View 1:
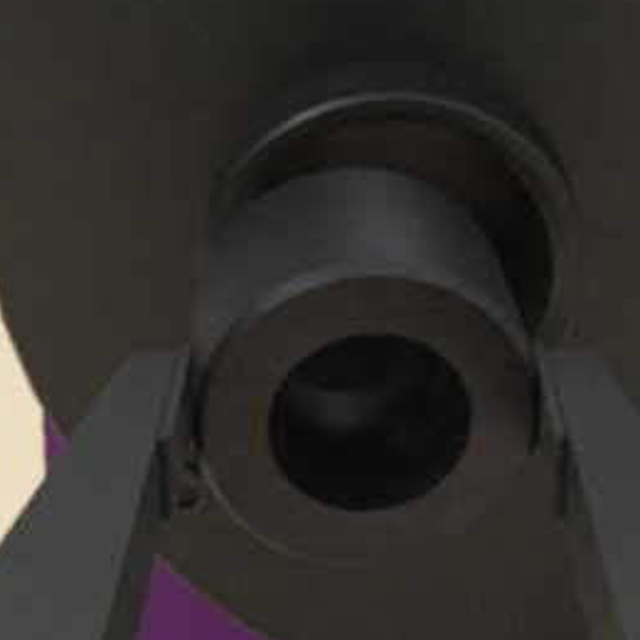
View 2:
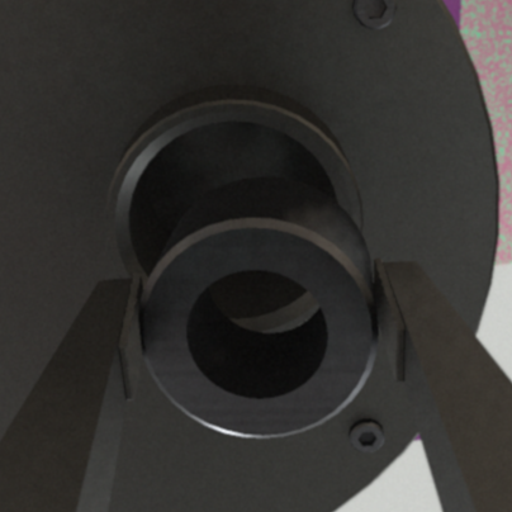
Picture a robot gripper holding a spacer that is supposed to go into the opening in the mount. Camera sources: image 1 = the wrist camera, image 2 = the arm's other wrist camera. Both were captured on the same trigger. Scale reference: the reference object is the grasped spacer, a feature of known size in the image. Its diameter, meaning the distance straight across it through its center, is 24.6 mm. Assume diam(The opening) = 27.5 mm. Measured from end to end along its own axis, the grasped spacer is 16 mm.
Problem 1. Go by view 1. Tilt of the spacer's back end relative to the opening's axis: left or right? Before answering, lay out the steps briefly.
Leading end at x=348, y=313
10 mm back along its center line: x=361, y=378
If it were straight, that would be at x=347, y=373
The difference has a component of 13.8 px right
At about 13.78 px/mm, that's 13.8 / 13.78 = 1.0 mm
Its back end leans asin(1.0 / 10) = 6° that way, so its leading end points left
=> right
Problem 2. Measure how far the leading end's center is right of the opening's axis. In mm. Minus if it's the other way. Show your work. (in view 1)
Leading end at x=348, y=313, opening at x=393, y=281
Gap along the axis ≈ 10.8 mm
Pushed straight in, it lands at x=349, y=256
Its miss has a component of 43.6 px left
Scale that way ≈ 11.88 px/mm
Offset = 43.6 / 11.88 = 3.7 mm
=> -3.7
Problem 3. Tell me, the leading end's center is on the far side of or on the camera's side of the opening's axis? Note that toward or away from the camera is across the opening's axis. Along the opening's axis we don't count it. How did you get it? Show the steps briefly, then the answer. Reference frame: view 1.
View 1: leading end at x=348, y=313, opening at x=393, y=281
View 2: leading end at x=267, y=277, opening at x=234, y=228
Let g be the gap along the axis, d the offset away from view 1's camera, and s the offset to the right in view 1
s ≈ -3.7 mm
In view 1 it looks 2.3 mm out along the axis: 0.42 g + 0.91 d + 0.03 s = 2.3
In view 2 it looks 5.7 mm out along the axis: 0.36 g - 0.93 d + 0.07 s = 5.7
Solving: g = 10.7 mm, d = -2.3 mm
=> camera's side
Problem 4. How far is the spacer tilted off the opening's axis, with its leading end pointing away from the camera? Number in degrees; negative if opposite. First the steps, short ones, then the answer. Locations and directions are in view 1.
If it were straight, the spacer would be seen about 26° from end-on
It's seen about 29° from end-on
Its back end leans 29 - 26 = 3° away from the camera, so its leading end points towards the camera
=> -3
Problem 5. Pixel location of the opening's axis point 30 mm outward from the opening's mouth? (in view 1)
x=400, y=466
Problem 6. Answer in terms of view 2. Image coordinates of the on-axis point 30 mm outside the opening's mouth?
x=235, y=338
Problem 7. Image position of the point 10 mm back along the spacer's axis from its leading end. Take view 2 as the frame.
x=261, y=311
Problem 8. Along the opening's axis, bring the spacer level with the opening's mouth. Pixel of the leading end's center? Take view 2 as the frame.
x=264, y=243
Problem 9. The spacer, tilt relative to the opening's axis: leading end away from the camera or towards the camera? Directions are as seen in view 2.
away
